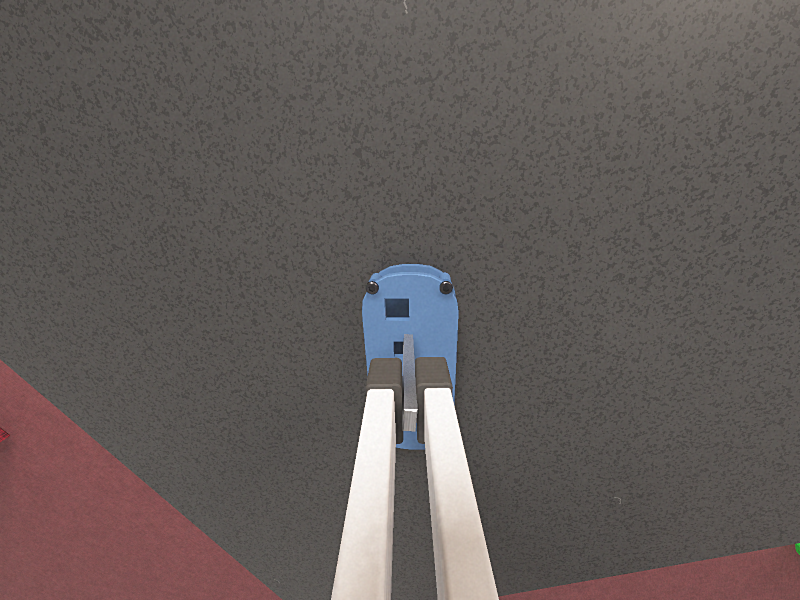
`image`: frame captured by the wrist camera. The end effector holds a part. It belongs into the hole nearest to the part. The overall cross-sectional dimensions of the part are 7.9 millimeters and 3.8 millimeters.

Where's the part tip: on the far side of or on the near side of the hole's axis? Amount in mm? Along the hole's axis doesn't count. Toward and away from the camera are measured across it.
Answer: 4.8 mm to the near side
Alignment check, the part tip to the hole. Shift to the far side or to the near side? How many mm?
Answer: 4.8 mm to the far side
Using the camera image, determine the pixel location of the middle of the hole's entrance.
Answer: [398, 349]
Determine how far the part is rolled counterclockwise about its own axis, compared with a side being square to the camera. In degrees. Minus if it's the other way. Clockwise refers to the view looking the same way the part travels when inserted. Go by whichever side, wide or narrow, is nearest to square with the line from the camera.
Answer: -6
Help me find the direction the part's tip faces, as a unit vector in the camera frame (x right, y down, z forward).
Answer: [0.01, -0.35, 0.94]
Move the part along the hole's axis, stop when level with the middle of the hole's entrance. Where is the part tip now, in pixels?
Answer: [407, 341]
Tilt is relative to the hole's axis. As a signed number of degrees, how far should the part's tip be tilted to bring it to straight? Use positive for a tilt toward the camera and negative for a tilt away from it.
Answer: +3°
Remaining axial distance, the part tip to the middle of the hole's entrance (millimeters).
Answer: 0.5 mm
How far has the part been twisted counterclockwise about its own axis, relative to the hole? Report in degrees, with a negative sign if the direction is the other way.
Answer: -5
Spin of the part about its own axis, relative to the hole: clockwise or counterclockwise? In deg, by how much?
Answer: 5 degrees clockwise
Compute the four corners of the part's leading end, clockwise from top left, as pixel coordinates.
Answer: [404, 333], [412, 334], [411, 350], [402, 349]
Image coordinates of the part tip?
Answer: [407, 342]
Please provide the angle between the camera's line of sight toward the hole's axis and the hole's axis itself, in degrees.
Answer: 33
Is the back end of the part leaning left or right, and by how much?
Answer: Right, 4°
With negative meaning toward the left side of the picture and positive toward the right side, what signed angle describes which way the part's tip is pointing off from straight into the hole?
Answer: -4°
